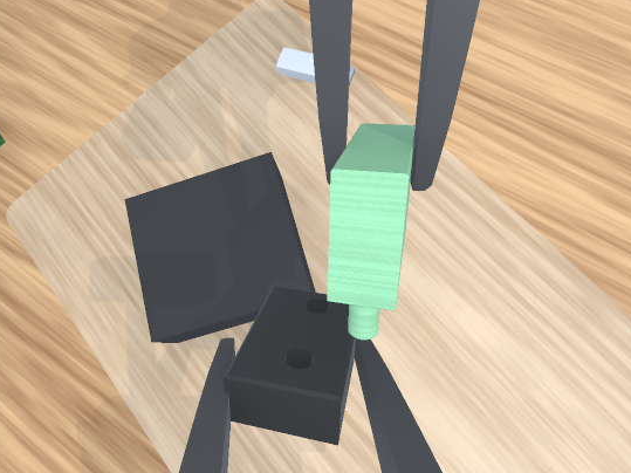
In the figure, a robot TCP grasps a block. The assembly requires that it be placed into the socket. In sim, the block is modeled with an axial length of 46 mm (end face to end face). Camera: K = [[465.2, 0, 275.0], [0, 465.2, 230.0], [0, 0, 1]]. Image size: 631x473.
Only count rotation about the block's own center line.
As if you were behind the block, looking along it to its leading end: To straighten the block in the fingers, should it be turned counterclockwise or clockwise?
Counterclockwise

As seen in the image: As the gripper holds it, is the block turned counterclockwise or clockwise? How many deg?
Clockwise, 7 degrees
